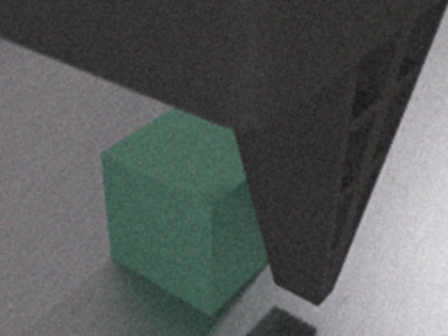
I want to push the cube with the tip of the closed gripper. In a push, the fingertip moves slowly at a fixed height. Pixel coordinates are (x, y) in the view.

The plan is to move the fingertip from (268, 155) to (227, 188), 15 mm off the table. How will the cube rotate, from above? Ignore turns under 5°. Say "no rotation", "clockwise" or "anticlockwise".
no rotation

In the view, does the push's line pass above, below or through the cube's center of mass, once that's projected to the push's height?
Through it

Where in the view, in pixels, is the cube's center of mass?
(198, 200)

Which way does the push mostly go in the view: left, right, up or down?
left
